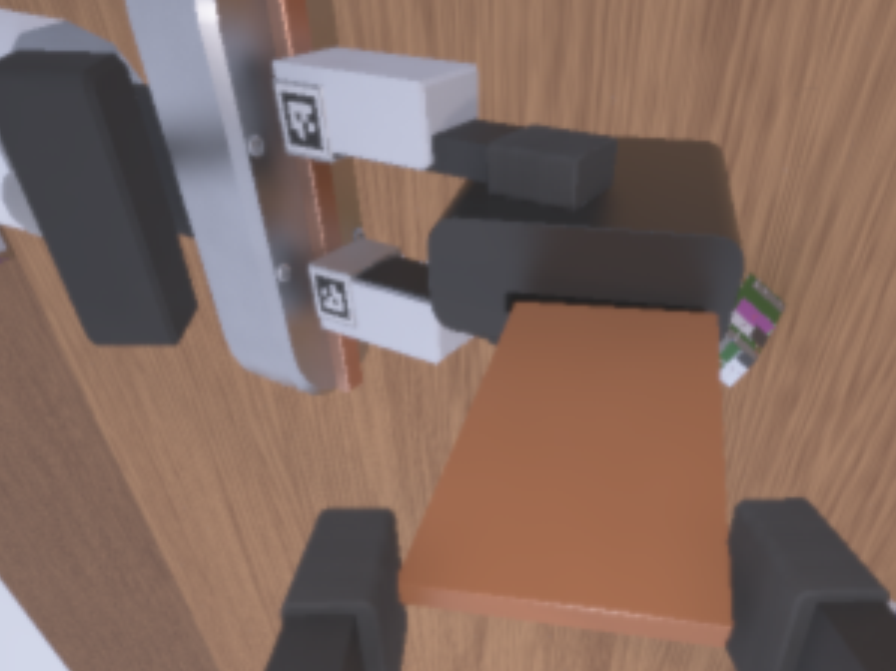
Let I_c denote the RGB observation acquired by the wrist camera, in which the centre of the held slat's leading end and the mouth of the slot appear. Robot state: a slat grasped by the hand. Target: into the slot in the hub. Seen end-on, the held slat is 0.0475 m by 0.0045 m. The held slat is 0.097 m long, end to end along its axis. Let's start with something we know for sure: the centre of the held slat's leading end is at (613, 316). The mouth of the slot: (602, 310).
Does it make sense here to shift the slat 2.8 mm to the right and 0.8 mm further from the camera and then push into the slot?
Not yet. That move goes the wrong way. Turn the slat 2.0 degrees clockwise, as seen from its rear end. Move the slat 2.8 mm to the left and 0.8 mm further from the camera. Then push it straight in.

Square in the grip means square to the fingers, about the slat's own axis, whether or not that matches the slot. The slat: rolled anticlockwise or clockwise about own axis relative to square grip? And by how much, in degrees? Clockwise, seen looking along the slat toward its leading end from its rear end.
1.2 degrees anticlockwise
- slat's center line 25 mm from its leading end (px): (603, 367)
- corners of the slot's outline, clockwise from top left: (505, 291), (705, 308), (700, 329), (505, 312)
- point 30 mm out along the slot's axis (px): (593, 371)
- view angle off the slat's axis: 24.3 degrees
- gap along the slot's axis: 4.5 mm
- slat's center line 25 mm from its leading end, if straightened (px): (606, 368)
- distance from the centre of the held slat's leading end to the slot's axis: 2.9 mm
